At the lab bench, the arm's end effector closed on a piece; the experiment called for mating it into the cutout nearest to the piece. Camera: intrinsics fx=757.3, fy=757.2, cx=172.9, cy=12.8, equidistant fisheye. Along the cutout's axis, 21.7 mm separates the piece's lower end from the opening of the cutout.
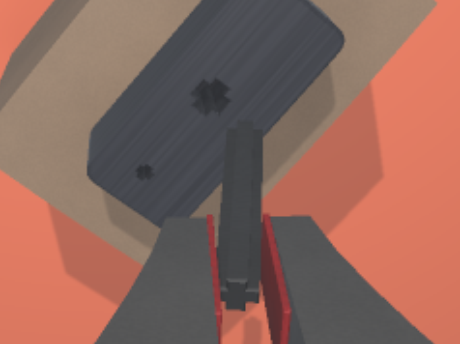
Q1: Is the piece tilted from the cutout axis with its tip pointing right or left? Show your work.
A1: Tip at (244, 134)
30 mm back along its center line: (240, 224)
If it were straight, that would be at (269, 199)
The difference has a component of 35.9 px left
At about 5.36 px/mm, that's 35.9 / 5.36 = 6.7 mm
Its back end leans asin(6.7 / 30) = 13° that way, so its tip points right
So: Right

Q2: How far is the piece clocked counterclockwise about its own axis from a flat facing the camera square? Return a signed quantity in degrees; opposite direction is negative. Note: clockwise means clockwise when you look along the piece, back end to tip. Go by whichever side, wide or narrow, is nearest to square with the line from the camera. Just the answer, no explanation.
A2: -1

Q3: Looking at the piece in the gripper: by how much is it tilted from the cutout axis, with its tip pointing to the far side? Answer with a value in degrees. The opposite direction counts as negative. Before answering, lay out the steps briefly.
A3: Tip at (244, 134)
30 mm back along its center line: (240, 224)
If it were straight, that would be at (269, 199)
The difference has a component of 17.0 px to the far side
At about 4.5 px/mm, that's 17.0 / 4.5 = 3.8 mm
Its back end leans asin(3.8 / 30) = 7° that way, so its tip points to the near side
So: -7

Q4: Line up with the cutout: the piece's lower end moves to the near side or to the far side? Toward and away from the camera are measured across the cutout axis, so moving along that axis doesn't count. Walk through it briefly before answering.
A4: Tip at (244, 134), cutout at (211, 97)
Gap along the axis ≈ 21.7 mm
Pushed straight in, it lands at (231, 98)
Its miss has a component of 7.3 px to the far side
Scale that way ≈ 3.72 px/mm
Offset = 7.3 / 3.72 = 2.0 mm
So: Near side

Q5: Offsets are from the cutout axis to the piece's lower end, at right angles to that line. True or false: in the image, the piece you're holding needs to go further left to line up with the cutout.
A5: True

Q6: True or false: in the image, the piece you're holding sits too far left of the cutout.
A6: False

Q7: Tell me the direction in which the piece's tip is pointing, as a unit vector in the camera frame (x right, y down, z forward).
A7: [0.11, -0.44, 0.89]

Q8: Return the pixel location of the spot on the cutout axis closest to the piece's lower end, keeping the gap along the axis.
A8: (222, 133)
